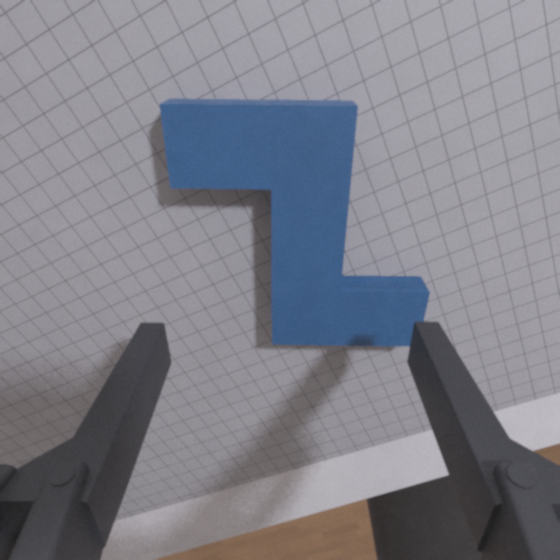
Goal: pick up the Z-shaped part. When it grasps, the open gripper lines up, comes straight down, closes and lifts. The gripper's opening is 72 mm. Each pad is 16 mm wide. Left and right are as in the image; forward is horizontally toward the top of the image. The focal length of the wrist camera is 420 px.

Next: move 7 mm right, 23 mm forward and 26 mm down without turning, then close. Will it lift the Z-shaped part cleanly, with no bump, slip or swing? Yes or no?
Yes

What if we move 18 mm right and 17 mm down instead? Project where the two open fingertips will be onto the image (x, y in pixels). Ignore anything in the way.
(235, 311) and (452, 310)

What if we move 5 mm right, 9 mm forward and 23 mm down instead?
(196, 279) and (412, 278)

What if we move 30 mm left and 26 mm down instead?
(101, 295) and (305, 294)

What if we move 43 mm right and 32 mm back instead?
(308, 420) and (525, 421)

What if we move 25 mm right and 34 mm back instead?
(256, 424) and (470, 424)
